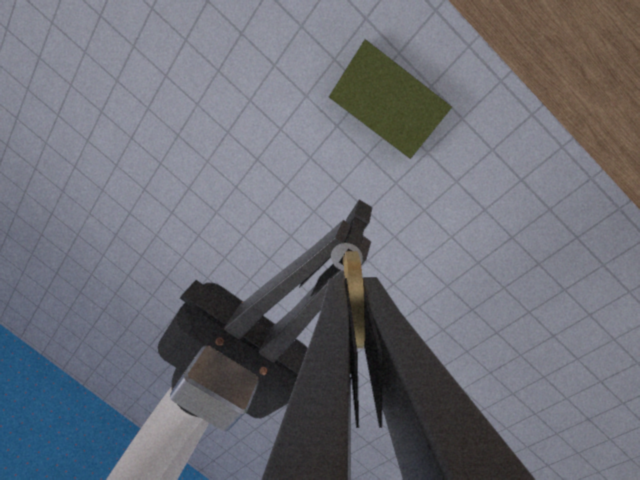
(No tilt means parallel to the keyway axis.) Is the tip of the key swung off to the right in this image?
No.
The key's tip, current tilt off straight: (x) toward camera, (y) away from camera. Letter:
y
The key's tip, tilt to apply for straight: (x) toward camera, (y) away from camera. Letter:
x
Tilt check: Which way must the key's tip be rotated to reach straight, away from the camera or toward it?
The tip must be rotated 15° toward the camera.
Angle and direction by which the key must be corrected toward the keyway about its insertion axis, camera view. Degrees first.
33° clockwise
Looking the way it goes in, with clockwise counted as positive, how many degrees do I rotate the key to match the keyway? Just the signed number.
+33
